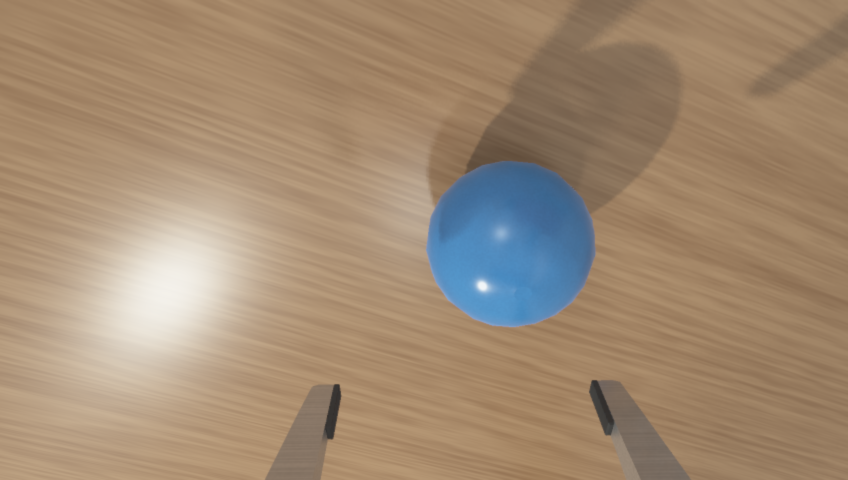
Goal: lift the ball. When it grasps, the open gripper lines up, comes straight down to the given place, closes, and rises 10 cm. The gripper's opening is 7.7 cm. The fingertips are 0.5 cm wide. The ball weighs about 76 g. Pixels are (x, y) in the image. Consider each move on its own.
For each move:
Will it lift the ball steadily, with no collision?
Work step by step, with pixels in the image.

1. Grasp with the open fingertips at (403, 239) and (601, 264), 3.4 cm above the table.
Way in: clear.
The fingers overlap it by 2.9 cm from their tips.
Width at the pads: 6.1 cm
Once gripped, the pads press on it about 10° from head-on.
Weight: about 76 g
Center of mass: (508, 243), 0.3 cm horizontally from the middle of where it's gripped
The pads can hold that.
Answer: Yes.

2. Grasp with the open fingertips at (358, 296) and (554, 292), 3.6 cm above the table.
Way in: a finger hits the ball at (563, 307).
Answer: No.

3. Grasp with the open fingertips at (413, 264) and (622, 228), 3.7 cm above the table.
Way in: clear.
The fingers overlap it by 2.5 cm from their tips.
Width at the pads: 5.9 cm
Once gripped, the pads press on it about 10° from head-on.
Weight: about 76 g
Center of mass: (508, 243), 0.2 cm horizontally from the middle of where it's gripped
The pads can hold that.
Answer: Yes.
